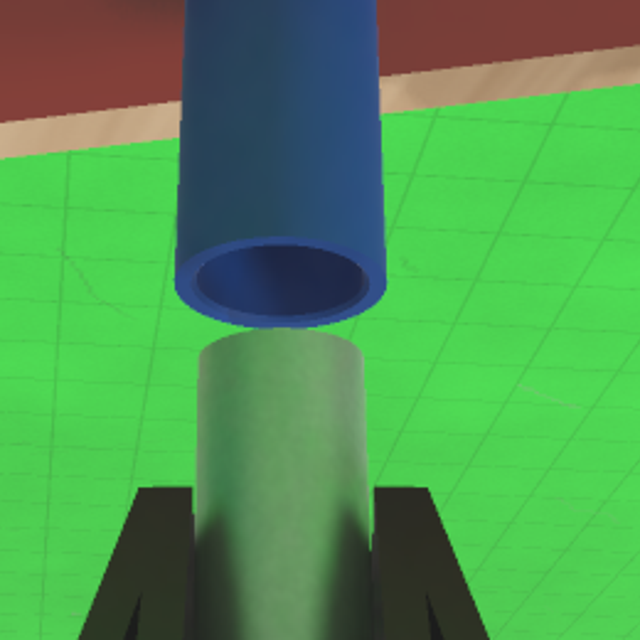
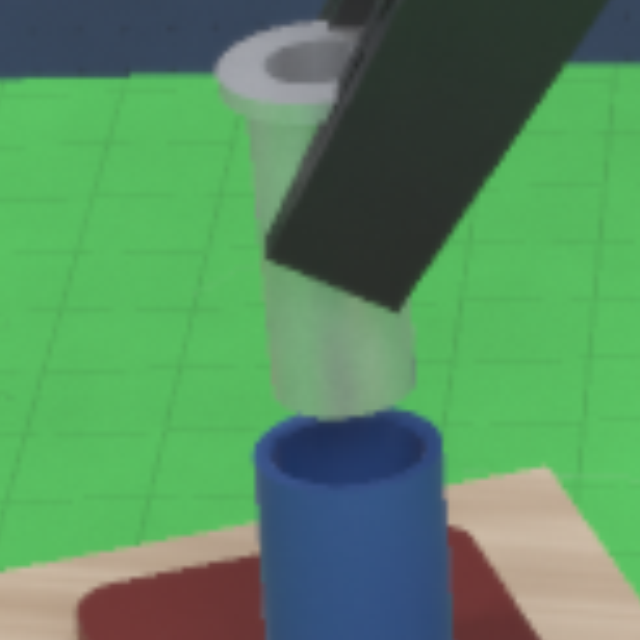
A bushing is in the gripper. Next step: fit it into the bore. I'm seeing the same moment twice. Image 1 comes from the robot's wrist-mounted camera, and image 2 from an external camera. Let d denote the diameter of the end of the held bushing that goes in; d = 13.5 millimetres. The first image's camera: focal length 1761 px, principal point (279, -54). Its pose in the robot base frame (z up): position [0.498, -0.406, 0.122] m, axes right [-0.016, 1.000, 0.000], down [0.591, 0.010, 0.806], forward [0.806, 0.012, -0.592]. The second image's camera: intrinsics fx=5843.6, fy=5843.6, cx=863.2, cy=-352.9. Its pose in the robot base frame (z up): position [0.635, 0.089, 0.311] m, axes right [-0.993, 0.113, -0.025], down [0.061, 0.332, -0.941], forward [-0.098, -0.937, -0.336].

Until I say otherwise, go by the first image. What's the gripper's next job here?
It's lined up and straight, so slide it straight in.
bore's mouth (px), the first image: (280, 285)
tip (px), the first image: (280, 360)
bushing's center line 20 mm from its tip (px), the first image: (283, 615)
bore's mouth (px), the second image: (348, 447)
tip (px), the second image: (344, 384)
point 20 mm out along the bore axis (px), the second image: (336, 254)
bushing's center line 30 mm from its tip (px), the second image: (318, 91)
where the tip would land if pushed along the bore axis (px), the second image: (348, 447)
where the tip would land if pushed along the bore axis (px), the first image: (280, 285)
